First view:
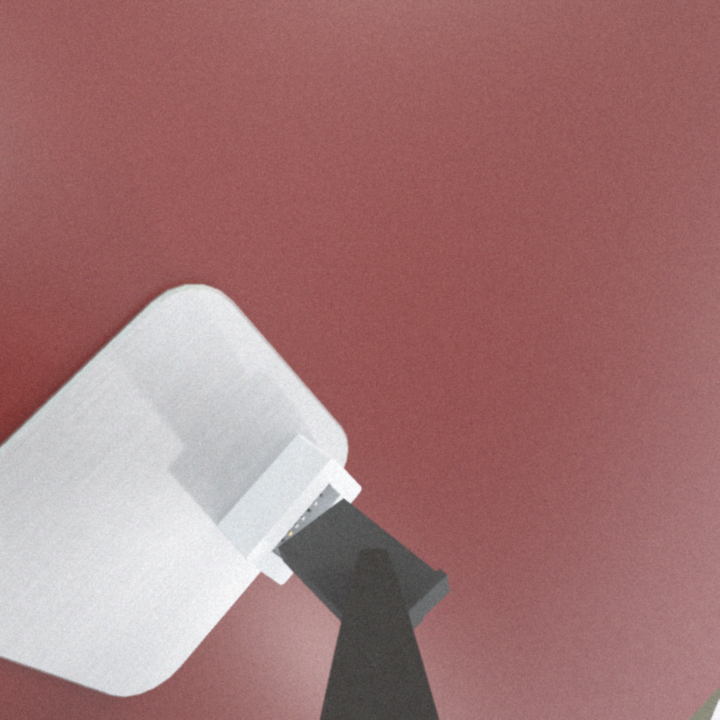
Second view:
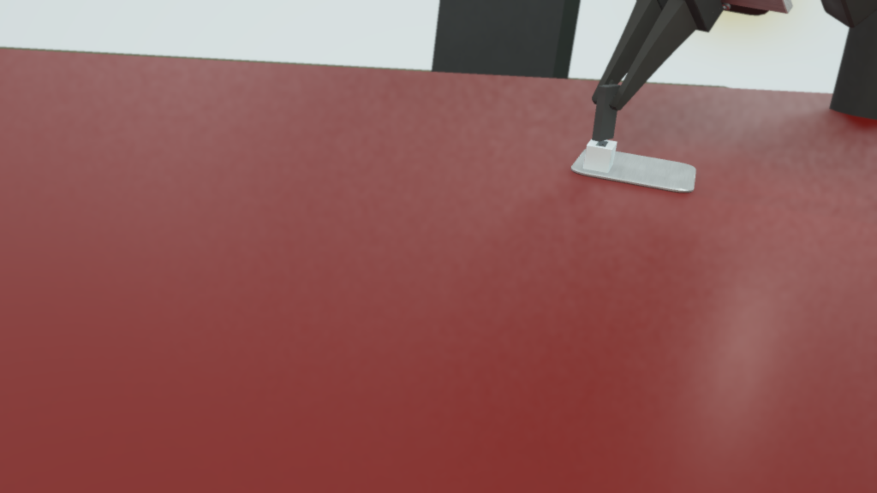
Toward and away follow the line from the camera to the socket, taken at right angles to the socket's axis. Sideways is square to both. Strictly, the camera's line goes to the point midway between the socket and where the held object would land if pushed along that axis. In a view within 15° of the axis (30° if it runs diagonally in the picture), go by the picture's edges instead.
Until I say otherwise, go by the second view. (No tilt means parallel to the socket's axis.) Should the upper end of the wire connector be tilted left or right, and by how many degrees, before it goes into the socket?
Right, 2 degrees
